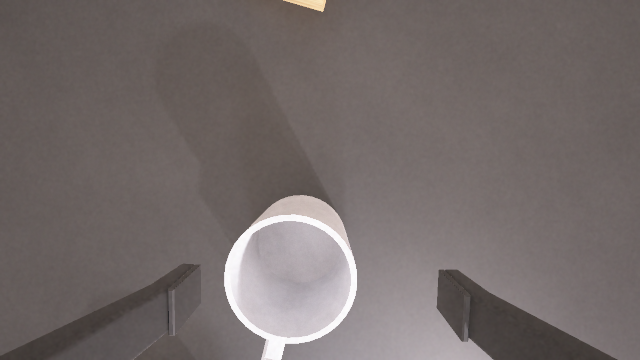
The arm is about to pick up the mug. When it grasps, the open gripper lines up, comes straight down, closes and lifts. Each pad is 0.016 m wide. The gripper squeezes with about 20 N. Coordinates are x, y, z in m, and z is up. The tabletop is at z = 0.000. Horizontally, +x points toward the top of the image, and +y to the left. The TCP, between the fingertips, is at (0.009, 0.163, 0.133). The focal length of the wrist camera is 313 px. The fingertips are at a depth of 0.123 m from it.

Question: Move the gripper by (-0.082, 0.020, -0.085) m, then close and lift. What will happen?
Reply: It's held firmly, and lifts cleanly.

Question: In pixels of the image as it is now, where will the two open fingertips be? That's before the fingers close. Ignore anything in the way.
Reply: (223, 347) and (358, 350)

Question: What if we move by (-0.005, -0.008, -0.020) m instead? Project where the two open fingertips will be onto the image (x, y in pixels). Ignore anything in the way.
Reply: (235, 276) and (437, 280)

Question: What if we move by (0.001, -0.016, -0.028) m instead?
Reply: (257, 258) and (449, 262)

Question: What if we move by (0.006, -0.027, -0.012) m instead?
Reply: (274, 258) and (490, 263)

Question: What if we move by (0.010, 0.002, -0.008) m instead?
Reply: (203, 251) and (426, 256)

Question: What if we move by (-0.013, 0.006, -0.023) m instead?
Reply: (207, 291) and (405, 295)

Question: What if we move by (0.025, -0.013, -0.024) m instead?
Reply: (248, 209) and (449, 213)

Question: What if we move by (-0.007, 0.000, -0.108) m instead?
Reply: (257, 231) and (383, 234)

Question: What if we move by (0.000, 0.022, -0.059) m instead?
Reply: (202, 242) and (361, 245)
